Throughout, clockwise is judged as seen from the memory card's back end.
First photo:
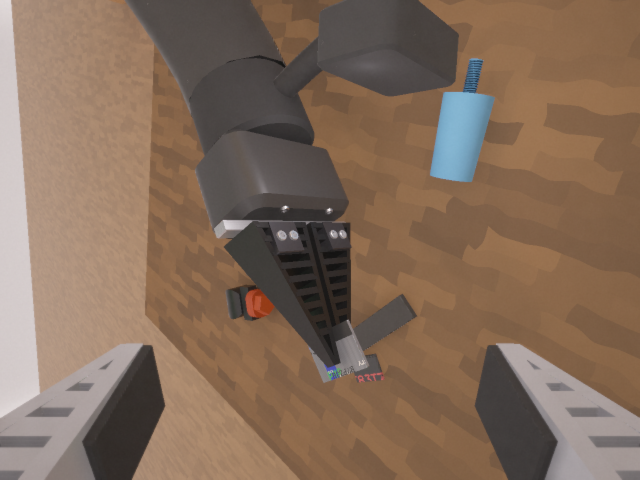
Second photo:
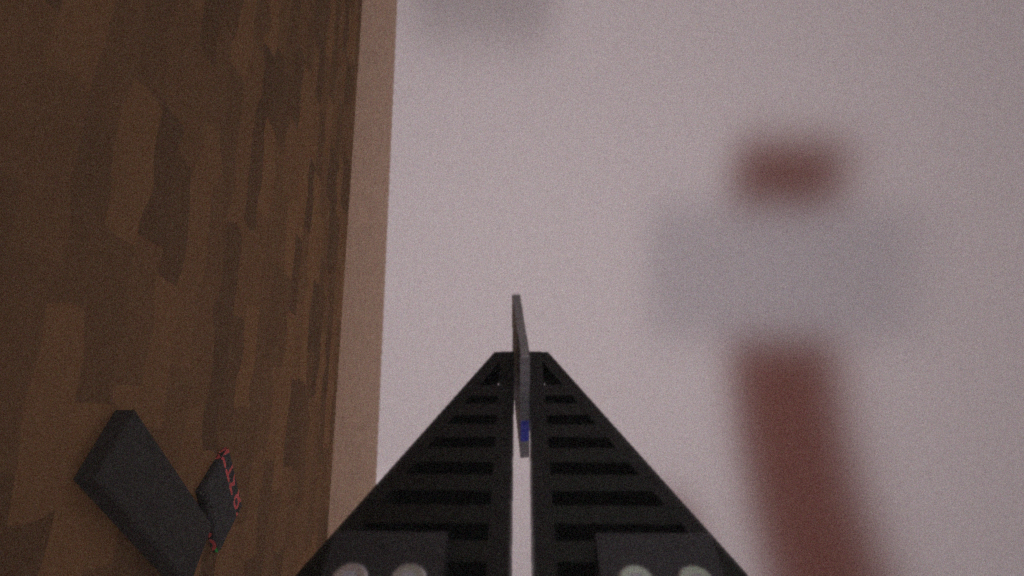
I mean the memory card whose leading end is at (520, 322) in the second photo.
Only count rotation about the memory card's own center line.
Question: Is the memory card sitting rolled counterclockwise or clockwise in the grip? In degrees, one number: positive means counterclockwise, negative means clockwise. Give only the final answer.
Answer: -5

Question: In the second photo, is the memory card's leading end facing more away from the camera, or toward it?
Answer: toward
